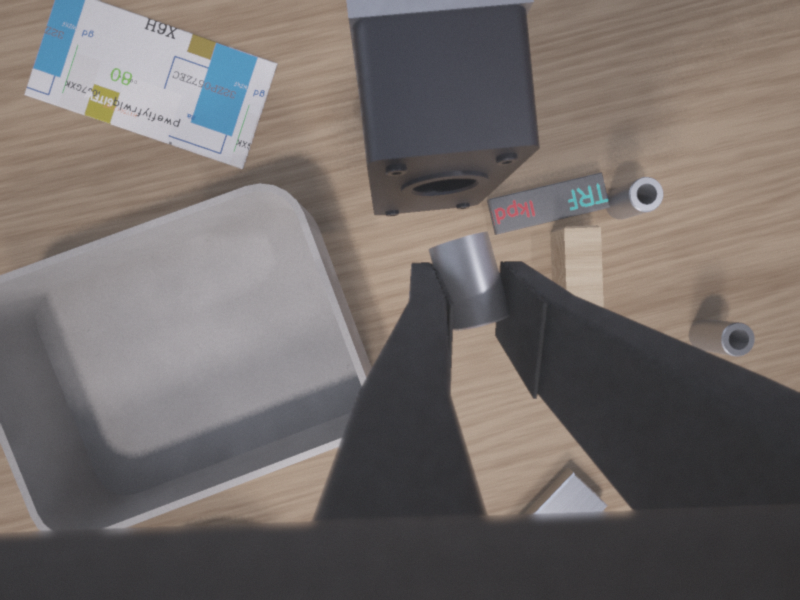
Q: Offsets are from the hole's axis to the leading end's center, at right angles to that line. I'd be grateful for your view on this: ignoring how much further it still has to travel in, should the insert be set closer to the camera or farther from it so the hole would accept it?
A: farther

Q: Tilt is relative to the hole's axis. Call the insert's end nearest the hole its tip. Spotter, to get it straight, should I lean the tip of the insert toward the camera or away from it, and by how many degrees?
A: Away from the camera, 2°

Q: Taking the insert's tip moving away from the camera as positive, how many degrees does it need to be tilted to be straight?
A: 2°

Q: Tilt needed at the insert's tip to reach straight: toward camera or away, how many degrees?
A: Away, 2°

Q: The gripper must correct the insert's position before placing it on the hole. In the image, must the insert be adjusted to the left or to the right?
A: To the left

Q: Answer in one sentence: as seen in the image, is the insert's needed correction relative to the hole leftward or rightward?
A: Its needed correction is leftward.

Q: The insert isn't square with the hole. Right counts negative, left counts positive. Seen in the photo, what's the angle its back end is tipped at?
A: -10°

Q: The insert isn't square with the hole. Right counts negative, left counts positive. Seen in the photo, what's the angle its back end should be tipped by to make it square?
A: 10°

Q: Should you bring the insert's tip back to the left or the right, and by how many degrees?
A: The right, 10°
